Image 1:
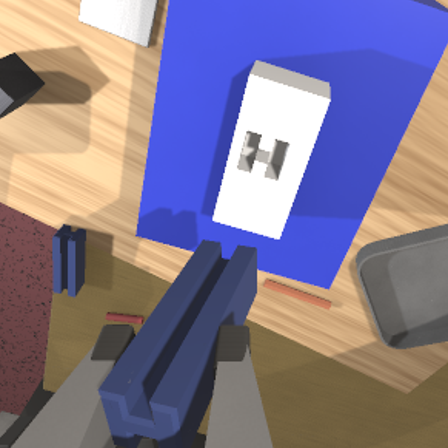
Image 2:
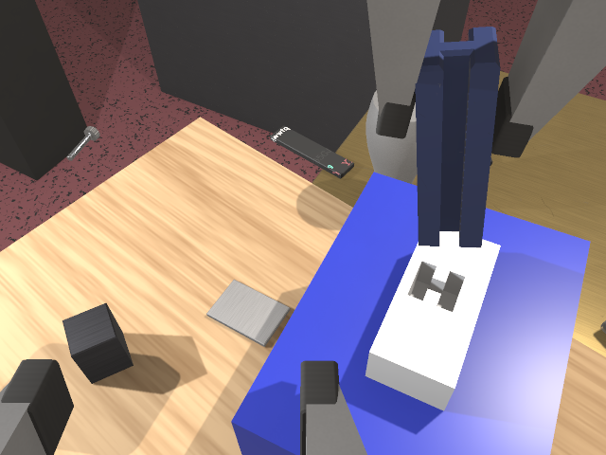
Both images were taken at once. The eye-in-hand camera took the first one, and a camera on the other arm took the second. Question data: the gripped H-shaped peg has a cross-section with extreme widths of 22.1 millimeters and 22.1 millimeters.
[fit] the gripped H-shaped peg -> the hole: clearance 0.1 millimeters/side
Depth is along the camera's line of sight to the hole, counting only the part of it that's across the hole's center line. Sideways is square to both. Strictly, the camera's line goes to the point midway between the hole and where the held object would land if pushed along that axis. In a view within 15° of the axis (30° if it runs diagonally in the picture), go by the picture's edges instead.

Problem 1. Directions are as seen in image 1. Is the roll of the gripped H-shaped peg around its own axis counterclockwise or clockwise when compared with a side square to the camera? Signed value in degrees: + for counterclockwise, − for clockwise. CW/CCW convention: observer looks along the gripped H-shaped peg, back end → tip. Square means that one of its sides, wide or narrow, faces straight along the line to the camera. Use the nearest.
25
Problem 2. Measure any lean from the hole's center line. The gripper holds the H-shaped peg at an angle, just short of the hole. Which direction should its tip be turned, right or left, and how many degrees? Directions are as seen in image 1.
Left, 9 degrees
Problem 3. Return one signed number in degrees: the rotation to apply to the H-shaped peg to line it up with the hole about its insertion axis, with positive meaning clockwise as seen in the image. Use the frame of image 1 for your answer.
16
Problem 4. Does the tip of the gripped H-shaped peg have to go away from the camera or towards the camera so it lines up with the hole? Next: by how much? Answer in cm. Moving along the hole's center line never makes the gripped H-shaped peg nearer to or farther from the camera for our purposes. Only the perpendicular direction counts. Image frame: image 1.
towards, 1.83 cm
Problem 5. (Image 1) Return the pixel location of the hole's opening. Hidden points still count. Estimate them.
[262, 156]
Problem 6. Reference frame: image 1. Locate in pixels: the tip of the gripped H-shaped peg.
[231, 264]
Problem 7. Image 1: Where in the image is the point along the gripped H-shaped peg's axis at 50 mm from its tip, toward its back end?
[179, 359]
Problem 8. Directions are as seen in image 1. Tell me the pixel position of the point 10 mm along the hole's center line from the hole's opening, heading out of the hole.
[260, 165]
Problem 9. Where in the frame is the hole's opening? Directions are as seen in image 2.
[436, 285]
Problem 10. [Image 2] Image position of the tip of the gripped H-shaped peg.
[449, 226]
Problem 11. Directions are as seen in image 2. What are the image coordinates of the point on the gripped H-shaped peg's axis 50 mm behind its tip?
[453, 117]
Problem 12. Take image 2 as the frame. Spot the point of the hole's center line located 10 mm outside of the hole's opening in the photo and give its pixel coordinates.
[440, 273]
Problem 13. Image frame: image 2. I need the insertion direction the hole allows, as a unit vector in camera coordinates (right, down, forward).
[0.02, 0.65, 0.76]
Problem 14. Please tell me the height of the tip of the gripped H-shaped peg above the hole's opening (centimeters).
6.48 cm
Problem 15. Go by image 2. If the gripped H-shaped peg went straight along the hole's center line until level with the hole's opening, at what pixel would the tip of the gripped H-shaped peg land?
[423, 314]
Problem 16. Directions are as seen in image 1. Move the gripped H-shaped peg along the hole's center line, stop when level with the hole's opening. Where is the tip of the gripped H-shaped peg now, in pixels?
[252, 185]
